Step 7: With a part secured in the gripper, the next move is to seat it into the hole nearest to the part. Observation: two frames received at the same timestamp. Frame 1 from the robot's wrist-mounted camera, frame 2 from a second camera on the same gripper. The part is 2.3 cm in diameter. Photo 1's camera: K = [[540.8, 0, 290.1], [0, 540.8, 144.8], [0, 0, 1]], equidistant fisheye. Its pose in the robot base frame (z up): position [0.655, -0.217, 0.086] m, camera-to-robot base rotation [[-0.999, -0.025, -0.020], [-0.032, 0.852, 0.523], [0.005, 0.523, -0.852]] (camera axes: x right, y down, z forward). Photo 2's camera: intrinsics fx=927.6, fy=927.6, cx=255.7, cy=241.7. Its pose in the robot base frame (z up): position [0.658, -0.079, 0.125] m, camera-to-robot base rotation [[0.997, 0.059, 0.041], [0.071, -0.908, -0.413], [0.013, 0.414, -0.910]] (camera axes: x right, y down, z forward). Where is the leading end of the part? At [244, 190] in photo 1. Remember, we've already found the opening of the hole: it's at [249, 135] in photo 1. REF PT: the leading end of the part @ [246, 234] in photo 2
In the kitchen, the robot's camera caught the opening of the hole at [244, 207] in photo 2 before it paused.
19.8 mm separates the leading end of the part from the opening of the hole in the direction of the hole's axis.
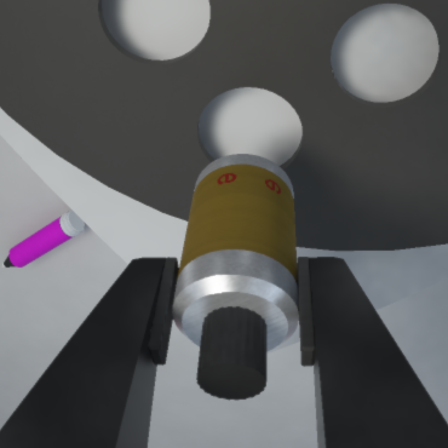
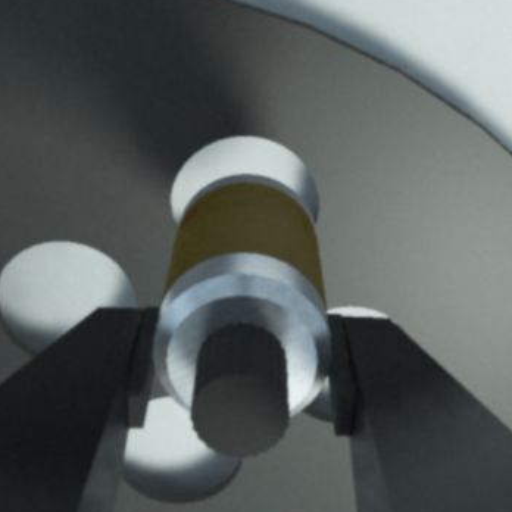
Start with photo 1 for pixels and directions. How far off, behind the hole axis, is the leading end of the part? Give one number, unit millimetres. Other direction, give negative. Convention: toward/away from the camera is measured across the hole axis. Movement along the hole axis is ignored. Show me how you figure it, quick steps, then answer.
Photo 1: leading end at [244, 190], hole at [249, 135]
Photo 2: leading end at [246, 234], hole at [244, 207]
Let g be the gap along the axis, d the offset away from photo 1's camera, and s the offset to the right in photo 1
s ≈ 0.2 mm
In photo 1 it looks 13.0 mm out along the axis: 0.51 g + 0.86 d = 13.0
In photo 2 it looks 4.5 mm out along the axis: 0.38 g - 0.91 d - 0.16 s = 4.5
Solving: g = 19.9 mm, d = 3.3 mm
Final answer: 3.3
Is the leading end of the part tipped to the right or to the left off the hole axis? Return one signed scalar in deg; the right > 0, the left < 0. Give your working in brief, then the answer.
Leading end at [244, 190]
50 mm back along its center line: [232, 368]
If it were straight, that would be at [226, 366]
The difference has a component of 6.2 px to the right
At about 6.01 px/mm, that's 6.2 / 6.01 = 1.0 mm
Its rear end leans asin(1.0 / 50) = 1° that way, so its leading end points to the left
Final answer: -1
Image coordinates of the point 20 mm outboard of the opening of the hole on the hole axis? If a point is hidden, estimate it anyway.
[244, 179]
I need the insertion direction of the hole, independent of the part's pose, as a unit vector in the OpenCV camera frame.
[0.00, -0.52, 0.85]
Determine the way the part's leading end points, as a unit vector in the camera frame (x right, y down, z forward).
[-0.02, -0.53, 0.85]
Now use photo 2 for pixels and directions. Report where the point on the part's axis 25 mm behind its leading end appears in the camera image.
[244, 304]
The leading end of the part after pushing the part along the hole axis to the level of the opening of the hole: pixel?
[246, 191]
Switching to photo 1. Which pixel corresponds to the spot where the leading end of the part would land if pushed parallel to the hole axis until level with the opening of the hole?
[249, 145]
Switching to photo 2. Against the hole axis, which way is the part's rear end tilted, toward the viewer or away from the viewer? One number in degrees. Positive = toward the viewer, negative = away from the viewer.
1
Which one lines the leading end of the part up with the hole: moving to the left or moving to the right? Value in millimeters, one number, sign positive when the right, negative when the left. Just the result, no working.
-0.4
